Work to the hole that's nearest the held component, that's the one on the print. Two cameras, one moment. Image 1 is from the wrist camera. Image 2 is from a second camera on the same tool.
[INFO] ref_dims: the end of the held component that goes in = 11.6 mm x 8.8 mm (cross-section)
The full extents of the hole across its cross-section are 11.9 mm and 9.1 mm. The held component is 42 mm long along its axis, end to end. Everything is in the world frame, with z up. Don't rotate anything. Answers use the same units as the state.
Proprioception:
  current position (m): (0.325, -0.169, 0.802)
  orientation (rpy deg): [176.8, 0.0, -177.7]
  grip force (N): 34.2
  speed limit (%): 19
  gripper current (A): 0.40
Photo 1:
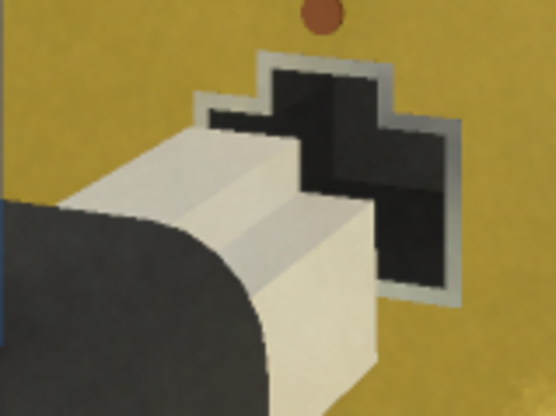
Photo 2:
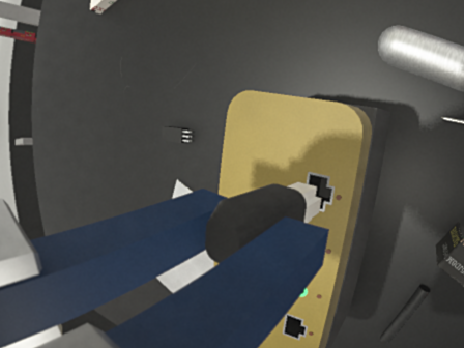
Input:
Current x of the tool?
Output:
0.325
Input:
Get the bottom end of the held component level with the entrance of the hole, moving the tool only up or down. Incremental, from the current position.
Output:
(0.000, 0.000, -0.010)
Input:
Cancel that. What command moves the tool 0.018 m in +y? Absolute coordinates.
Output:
(0.325, -0.151, 0.802)
